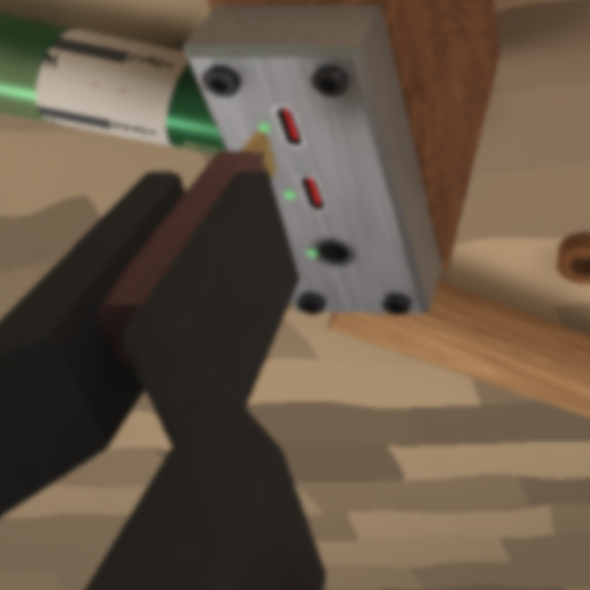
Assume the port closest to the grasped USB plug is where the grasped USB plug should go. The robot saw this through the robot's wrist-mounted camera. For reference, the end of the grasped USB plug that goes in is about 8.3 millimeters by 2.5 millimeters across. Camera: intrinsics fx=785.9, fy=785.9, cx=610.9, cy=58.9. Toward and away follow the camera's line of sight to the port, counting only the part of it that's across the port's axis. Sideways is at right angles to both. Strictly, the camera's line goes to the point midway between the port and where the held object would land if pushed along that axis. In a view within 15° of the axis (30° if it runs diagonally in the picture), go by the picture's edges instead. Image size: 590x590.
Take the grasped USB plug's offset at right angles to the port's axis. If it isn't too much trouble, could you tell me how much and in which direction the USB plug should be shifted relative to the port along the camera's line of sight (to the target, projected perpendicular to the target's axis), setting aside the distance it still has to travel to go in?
3.7 mm away from the camera
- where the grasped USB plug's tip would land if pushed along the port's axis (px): (289, 109)
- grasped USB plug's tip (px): (265, 152)
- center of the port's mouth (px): (289, 126)
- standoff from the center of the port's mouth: 10.3 mm
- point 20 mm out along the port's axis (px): (241, 215)
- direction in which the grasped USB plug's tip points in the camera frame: [0.03, -0.49, 0.87]
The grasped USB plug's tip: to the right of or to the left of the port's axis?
left
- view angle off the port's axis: 47 deg
